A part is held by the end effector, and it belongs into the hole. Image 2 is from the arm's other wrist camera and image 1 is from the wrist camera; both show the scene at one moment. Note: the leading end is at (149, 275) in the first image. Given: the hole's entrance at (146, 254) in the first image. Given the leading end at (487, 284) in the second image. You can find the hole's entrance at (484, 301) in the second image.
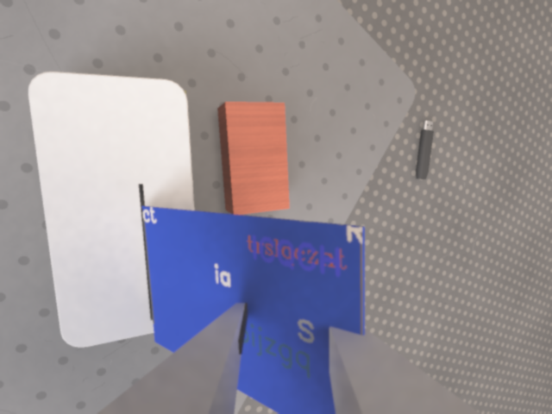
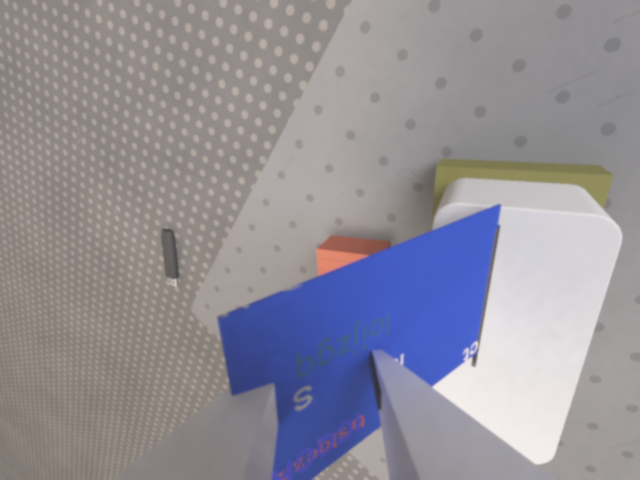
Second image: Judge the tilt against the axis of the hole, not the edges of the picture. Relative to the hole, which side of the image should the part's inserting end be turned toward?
Left

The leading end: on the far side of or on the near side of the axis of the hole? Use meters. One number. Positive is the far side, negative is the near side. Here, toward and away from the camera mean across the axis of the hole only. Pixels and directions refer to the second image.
-0.008

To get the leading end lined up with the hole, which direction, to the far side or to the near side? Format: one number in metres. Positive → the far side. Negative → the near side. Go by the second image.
0.008

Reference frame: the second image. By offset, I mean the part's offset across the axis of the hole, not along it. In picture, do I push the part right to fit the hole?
No

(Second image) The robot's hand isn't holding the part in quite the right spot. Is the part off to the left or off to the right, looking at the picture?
It's off to the right.

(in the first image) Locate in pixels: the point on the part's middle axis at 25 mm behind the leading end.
(189, 289)

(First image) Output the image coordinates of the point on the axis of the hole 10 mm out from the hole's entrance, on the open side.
(146, 261)

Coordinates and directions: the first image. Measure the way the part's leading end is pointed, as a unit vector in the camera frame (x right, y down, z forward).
[-0.79, -0.05, 0.61]

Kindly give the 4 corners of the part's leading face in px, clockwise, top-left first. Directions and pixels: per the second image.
(498, 208), (501, 208), (477, 349), (475, 348)

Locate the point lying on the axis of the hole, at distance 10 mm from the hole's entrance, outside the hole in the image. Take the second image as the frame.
(484, 318)

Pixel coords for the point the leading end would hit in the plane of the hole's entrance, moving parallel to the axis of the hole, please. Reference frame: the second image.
(487, 281)

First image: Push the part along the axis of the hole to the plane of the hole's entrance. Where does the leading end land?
(149, 273)

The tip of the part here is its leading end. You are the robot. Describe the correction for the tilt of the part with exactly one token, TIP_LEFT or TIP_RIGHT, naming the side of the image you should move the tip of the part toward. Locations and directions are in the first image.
TIP_RIGHT

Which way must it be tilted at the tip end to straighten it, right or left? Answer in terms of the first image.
right
